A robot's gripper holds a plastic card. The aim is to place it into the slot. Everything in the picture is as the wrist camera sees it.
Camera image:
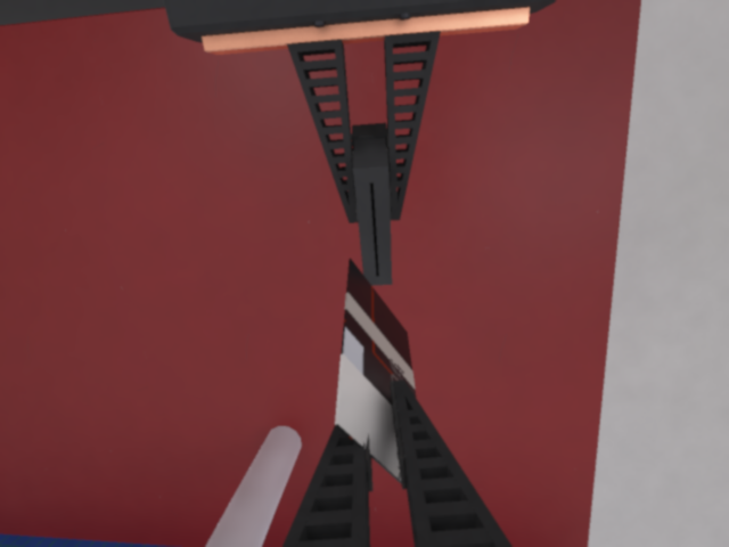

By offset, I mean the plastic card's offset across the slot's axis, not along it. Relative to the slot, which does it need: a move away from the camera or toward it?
toward

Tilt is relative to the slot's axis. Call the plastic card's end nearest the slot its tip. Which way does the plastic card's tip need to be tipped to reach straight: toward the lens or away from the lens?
Toward the lens, by 7°.

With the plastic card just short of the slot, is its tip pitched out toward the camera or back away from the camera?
Back away from the camera

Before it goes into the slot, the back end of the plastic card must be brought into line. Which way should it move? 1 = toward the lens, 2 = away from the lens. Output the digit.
2

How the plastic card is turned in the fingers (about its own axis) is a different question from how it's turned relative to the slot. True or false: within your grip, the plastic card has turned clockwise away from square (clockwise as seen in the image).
False

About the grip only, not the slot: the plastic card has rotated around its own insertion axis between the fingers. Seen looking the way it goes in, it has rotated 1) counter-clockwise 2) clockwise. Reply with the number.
1

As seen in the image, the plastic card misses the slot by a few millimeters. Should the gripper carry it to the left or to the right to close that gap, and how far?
To the left, 1.2 mm

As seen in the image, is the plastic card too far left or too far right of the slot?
Too far right

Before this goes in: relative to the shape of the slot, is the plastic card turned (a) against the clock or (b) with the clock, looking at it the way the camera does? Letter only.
a
